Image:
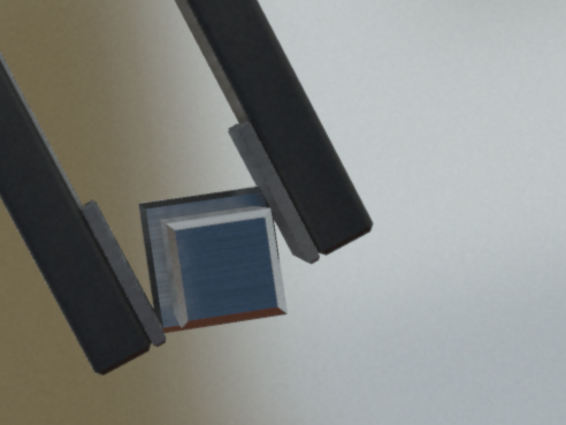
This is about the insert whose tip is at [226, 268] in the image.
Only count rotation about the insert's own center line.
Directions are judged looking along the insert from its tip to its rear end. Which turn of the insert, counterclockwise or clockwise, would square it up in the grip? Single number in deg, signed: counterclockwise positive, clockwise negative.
20
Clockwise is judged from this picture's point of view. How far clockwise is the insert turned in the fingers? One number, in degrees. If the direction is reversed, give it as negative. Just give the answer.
20
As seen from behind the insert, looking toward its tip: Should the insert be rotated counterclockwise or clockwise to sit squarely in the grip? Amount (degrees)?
20 degrees clockwise
